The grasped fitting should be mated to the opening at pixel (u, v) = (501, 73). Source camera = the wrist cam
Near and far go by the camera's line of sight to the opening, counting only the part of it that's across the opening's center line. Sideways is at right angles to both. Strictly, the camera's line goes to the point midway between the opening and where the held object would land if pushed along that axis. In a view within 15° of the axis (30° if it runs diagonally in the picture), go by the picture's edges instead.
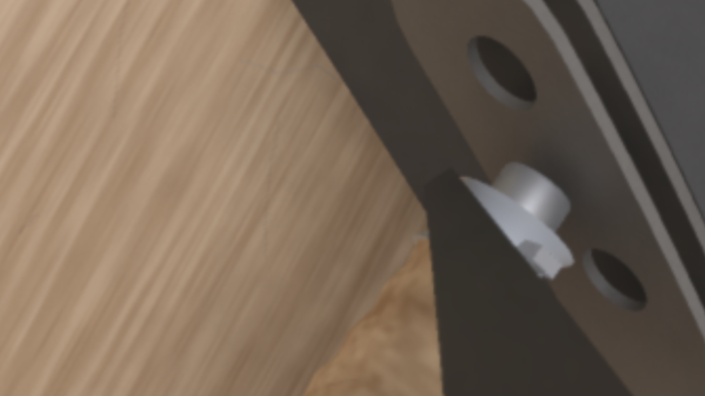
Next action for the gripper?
Swing the grasped fitting's rear end 10.3° up in the image and 11.0° toward the camera, pivoting on its leading end. Shift the grasped fitting 14.6 mm up in the image and 10.2 mm toward the camera. Then push it straight in.
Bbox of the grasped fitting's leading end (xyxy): [509, 162, 570, 208]
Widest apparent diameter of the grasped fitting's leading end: 74 px
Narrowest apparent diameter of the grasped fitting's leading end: 20 px
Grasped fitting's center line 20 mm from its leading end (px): (455, 301)
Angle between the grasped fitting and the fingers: 66.6°
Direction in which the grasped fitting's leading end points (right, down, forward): [0.62, -0.77, 0.14]
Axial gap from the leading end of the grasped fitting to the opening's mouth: 1.9 mm
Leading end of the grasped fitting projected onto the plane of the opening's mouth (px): (548, 177)
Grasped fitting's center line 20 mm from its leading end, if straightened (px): (441, 280)
